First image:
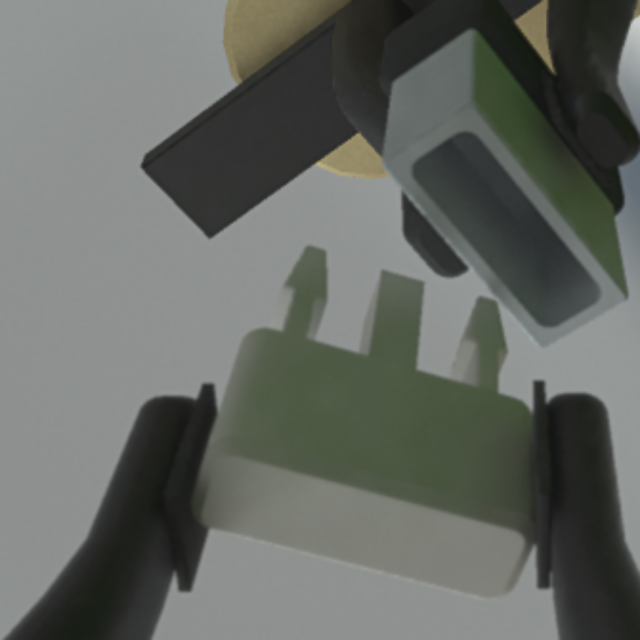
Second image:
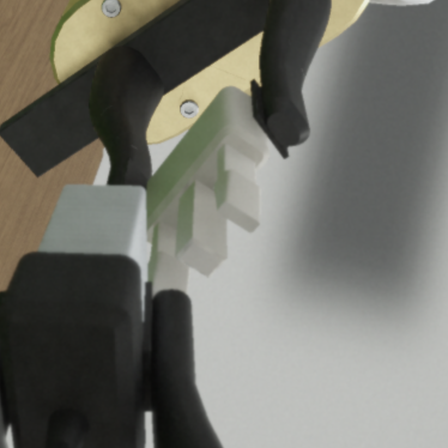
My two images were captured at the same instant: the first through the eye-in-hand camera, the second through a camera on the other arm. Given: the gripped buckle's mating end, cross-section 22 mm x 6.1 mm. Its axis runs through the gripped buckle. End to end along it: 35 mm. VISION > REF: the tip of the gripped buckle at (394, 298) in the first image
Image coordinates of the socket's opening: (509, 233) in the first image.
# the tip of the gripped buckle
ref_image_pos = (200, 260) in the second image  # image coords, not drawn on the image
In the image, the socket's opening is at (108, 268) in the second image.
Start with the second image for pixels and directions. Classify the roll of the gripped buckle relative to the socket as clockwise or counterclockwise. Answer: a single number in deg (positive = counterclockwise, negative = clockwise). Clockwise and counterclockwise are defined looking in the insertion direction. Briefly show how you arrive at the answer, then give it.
Across its tip, its midline runs from (183, 249) to (218, 270)
Matched to the socket, that would run from (179, 259) to (222, 260)
So it's rolled about 35° counterclockwise
Answer: 35
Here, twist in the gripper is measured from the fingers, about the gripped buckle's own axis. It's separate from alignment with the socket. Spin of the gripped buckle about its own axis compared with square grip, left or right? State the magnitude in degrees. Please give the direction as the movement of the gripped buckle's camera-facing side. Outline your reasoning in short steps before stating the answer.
Across its tip, its midline runs from (183, 249) to (218, 270)
Square in the fingers, that would run from (188, 245) to (213, 274)
So it's rolled about 19° left
Answer: Left, 19°
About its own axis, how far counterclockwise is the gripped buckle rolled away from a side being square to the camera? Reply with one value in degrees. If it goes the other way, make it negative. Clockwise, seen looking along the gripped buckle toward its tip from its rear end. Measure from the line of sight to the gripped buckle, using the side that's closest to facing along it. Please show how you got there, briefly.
Across its tip, its midline runs from (183, 249) to (218, 270)
Square to the camera, that would run from (179, 259) to (222, 260)
So it's rolled about 34° counterclockwise
Answer: 34
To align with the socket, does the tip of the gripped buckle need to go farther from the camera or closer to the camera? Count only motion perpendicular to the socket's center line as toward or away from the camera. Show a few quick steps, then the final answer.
The second image: tip at (200, 260), socket at (108, 268)
The first image: tip at (394, 298), socket at (509, 233)
Let g be the gap along the axis, d the offset away from the second image's camera, and s the offset to the right in the second image
s ≈ 12.7 mm
In the second image it looks 4.3 mm out along the axis: 0.56 g - 0.83 d + 0.08 s = 4.3
In the first image it looks 5.9 mm out along the axis: 0.51 g + 0.64 d + 0.58 s = 5.9
Solving: g = 1.1 mm, d = -3.2 mm
Answer: Farther
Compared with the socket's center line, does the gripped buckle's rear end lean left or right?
Left
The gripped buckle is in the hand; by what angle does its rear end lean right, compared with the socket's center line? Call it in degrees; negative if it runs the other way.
-2
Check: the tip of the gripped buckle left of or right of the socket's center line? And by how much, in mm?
Right, 12.7 mm
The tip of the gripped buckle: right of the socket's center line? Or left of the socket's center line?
Right
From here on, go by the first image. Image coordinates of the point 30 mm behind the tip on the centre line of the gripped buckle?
(369, 490)
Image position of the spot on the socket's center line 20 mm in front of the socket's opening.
(513, 353)
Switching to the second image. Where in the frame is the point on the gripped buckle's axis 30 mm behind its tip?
(203, 160)
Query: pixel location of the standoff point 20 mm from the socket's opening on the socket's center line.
(125, 202)
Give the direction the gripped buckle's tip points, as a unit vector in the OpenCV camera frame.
[-0.05, 0.50, -0.86]
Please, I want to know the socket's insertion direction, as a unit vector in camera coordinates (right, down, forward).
[-0.07, 0.46, -0.88]
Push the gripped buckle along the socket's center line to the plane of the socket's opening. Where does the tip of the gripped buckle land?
(200, 264)
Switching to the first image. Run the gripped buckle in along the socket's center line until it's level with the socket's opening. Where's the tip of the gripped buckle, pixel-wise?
(395, 291)
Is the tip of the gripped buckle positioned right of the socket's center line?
No
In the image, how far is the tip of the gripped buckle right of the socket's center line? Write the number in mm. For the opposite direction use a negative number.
-11.0
